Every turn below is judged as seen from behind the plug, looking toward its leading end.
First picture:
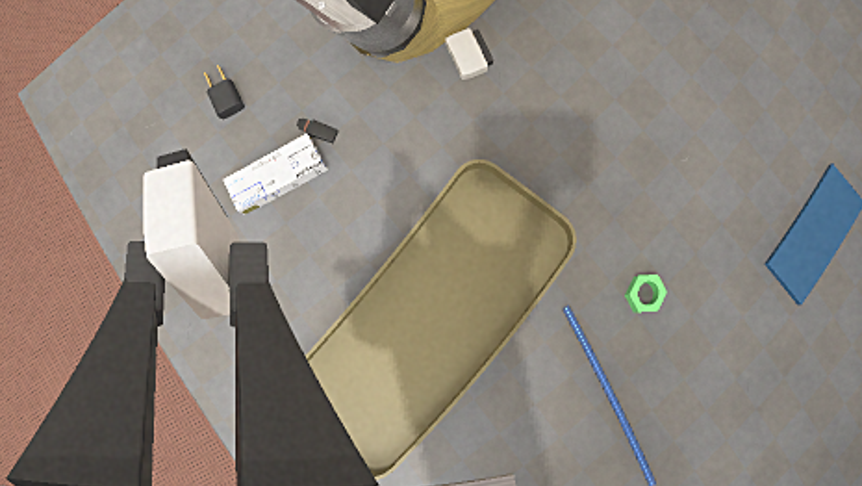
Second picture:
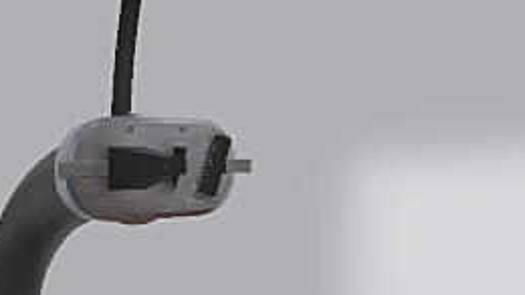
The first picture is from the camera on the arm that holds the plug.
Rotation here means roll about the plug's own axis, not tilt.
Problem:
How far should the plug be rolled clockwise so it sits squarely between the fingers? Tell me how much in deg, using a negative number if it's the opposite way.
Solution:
20

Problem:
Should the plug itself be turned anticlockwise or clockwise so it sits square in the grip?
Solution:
Clockwise

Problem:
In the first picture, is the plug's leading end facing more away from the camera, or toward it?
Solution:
Away
